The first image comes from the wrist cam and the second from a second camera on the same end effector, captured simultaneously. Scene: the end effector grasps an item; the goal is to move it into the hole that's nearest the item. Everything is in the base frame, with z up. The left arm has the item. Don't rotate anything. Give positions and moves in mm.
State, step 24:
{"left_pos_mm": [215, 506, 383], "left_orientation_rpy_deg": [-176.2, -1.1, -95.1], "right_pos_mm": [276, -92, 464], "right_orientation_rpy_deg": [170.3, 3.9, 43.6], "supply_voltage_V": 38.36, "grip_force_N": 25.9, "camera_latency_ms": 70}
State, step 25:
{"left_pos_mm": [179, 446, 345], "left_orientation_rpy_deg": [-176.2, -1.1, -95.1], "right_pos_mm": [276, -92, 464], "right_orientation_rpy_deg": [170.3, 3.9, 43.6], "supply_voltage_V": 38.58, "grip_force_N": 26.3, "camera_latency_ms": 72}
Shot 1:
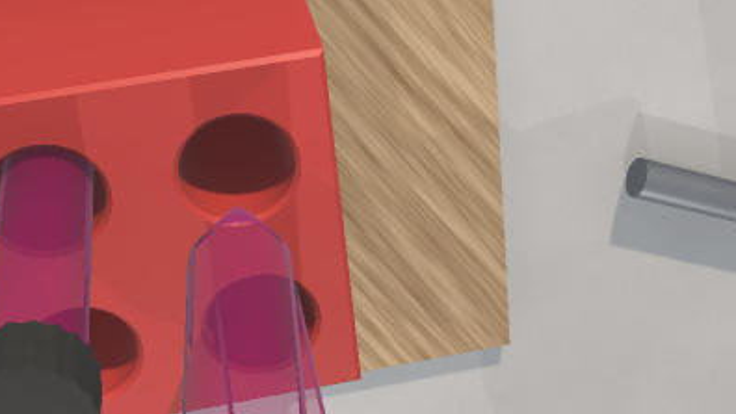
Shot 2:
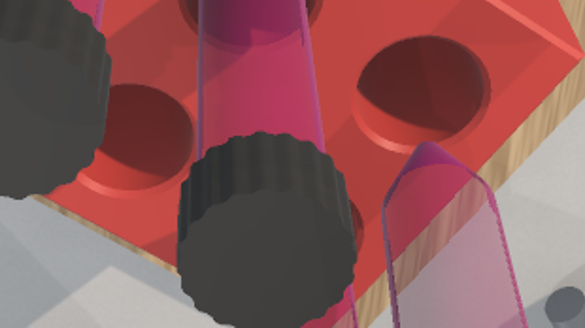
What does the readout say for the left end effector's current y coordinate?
446 mm

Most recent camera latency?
72 ms

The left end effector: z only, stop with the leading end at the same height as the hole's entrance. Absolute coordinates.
[179, 446, 332]
